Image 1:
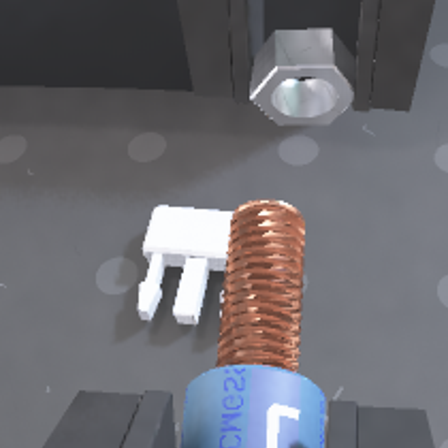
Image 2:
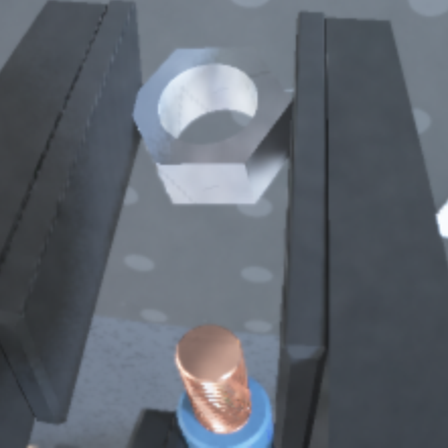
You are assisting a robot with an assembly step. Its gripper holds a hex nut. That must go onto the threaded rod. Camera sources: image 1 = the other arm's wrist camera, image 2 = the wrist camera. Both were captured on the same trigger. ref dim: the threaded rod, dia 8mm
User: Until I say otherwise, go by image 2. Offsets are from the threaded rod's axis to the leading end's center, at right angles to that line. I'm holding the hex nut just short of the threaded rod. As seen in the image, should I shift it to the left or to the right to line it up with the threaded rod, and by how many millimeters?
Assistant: To the left, 5 mm
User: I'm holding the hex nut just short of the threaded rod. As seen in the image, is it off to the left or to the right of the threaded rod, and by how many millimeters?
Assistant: To the right, 5 mm
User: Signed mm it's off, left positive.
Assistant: -5 mm
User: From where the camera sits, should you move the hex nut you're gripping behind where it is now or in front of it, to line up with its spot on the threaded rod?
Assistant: In front
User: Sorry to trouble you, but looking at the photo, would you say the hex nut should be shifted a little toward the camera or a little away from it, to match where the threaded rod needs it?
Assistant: toward
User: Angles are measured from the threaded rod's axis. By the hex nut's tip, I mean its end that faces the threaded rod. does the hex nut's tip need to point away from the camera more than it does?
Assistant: no
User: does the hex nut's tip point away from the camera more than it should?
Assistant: yes
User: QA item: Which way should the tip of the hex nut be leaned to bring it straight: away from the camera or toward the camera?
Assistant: The tip should be leaned 5° toward the camera.
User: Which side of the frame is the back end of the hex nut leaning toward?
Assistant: Left
